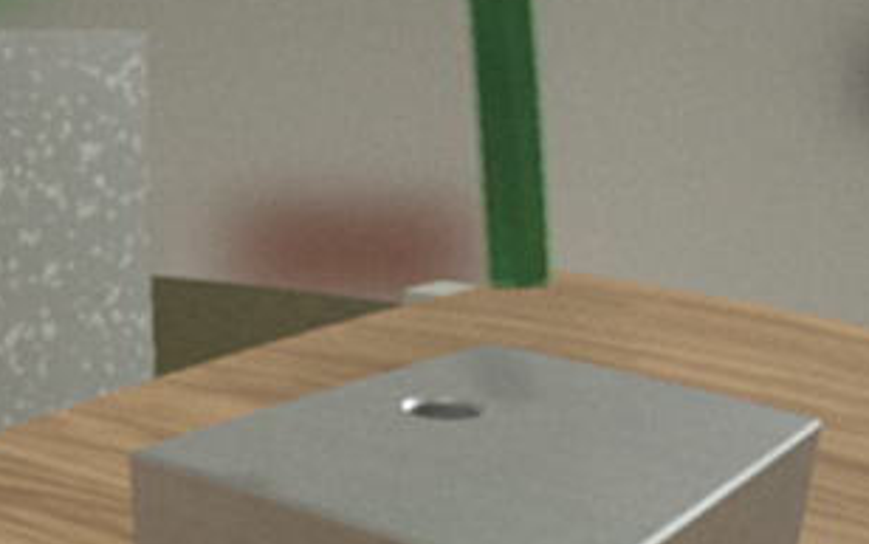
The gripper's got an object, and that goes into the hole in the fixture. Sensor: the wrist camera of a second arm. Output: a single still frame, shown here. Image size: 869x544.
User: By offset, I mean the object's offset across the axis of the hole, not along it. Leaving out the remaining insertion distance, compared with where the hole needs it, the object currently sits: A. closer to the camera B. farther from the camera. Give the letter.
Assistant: A
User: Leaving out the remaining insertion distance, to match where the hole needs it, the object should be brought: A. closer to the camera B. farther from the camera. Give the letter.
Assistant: B
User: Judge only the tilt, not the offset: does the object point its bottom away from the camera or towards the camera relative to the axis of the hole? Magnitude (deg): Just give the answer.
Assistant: towards, 4 degrees
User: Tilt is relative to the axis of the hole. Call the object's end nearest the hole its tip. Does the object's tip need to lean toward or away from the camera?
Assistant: It needs to lean away from the camera.
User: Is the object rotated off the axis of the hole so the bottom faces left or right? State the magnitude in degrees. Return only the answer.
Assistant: right, 7 degrees
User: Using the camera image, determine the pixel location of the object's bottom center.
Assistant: (519, 286)
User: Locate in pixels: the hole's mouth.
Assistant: (443, 407)
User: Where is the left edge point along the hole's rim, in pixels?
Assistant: (407, 405)
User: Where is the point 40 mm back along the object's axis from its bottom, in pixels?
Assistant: (503, 42)
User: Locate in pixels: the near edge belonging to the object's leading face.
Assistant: (520, 288)
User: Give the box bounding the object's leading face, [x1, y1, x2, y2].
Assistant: [489, 283, 550, 289]
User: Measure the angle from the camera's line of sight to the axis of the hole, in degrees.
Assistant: 74 degrees
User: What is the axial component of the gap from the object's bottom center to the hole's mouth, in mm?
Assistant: 23.0 mm
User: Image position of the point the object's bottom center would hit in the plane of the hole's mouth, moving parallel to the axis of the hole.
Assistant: (509, 421)
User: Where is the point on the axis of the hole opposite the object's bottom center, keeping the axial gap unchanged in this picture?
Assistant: (450, 276)
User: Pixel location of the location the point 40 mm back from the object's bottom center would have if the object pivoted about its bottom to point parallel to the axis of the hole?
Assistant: (534, 40)
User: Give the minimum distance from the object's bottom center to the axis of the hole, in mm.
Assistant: 12.6 mm
